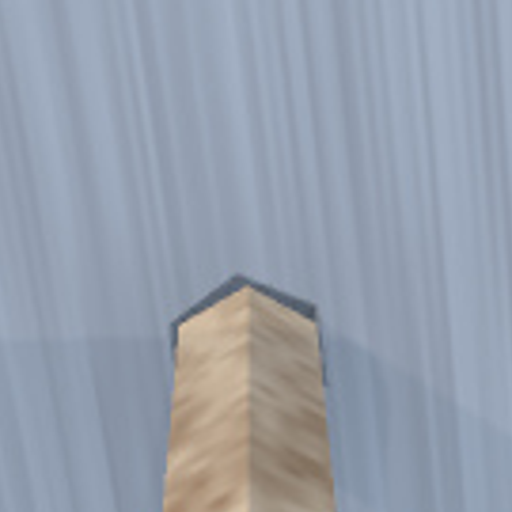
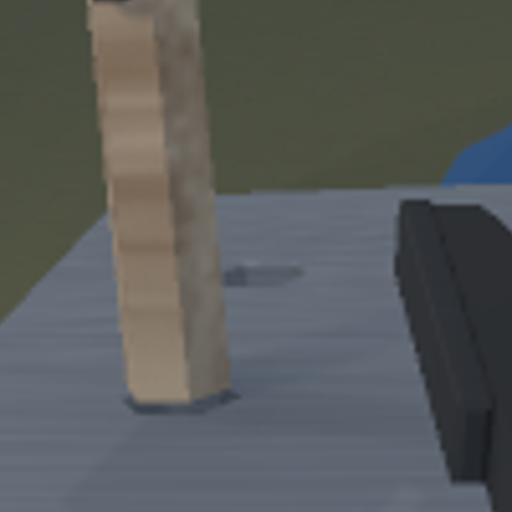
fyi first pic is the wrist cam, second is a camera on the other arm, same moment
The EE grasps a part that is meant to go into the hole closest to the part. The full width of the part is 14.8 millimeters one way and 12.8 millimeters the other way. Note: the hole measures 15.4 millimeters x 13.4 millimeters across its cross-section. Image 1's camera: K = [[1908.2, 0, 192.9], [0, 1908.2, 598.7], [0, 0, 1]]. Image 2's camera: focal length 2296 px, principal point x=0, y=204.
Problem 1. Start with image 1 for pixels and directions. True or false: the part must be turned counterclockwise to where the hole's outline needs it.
True
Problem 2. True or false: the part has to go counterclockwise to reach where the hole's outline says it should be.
True.
